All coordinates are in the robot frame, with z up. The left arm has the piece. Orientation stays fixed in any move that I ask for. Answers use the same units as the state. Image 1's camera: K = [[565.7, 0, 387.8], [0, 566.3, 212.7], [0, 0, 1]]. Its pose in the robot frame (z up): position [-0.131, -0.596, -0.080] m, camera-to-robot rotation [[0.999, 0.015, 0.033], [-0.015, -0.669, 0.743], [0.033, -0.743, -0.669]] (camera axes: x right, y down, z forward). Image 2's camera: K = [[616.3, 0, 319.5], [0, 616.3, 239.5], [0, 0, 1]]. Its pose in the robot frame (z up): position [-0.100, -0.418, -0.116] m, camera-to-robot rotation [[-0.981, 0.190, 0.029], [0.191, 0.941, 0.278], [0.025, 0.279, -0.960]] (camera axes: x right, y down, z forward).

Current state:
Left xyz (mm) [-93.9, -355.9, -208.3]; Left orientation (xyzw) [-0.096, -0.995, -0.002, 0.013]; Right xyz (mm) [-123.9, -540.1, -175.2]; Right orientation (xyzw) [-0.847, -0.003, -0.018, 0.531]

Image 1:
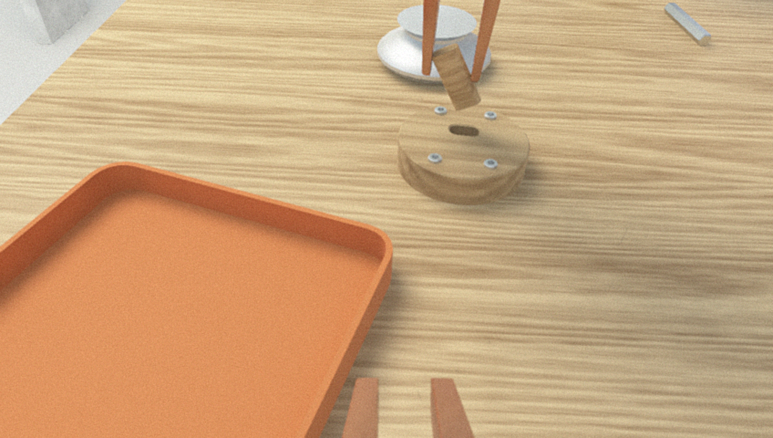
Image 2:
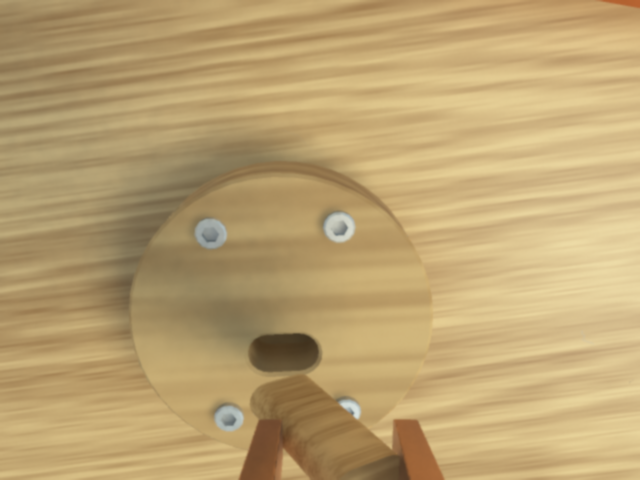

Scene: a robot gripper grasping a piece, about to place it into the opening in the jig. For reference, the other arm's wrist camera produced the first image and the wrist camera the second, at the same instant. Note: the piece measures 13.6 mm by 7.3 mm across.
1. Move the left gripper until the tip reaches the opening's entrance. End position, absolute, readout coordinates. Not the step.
[-94.2, -357.8, -221.7]
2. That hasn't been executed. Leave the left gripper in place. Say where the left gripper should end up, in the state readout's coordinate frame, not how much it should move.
[-93.9, -355.9, -208.3]
